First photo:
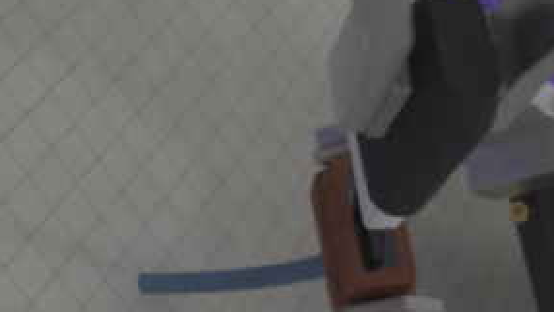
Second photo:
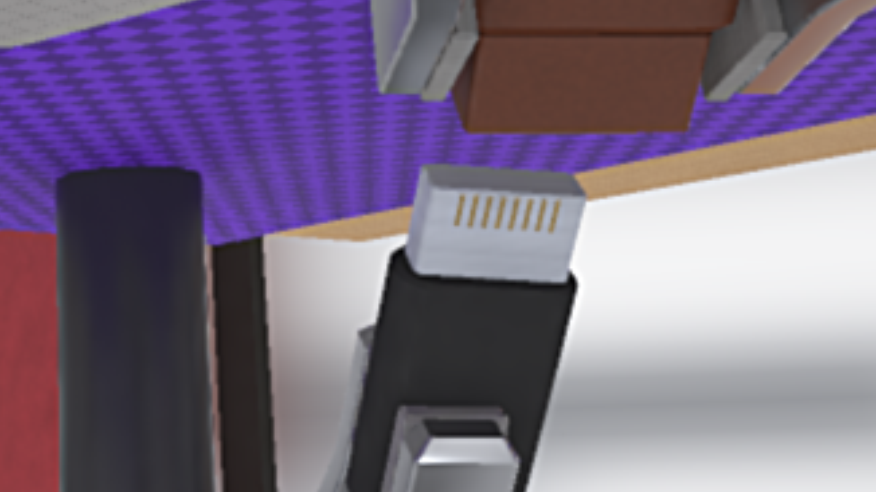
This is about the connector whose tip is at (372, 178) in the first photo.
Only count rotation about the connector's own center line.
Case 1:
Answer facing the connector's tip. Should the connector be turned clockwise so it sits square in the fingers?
No
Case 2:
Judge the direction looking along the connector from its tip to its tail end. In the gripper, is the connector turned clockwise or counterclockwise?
Clockwise
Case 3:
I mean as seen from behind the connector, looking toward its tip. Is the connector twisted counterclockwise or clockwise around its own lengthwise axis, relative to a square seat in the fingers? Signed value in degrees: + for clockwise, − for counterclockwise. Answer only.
-3
